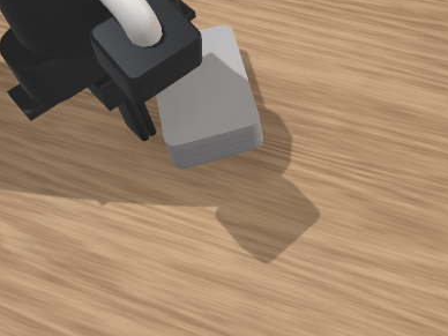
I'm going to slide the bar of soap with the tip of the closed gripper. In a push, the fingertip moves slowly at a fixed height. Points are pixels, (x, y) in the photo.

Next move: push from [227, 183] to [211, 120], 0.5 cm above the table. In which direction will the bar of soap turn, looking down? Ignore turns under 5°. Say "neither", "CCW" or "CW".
neither
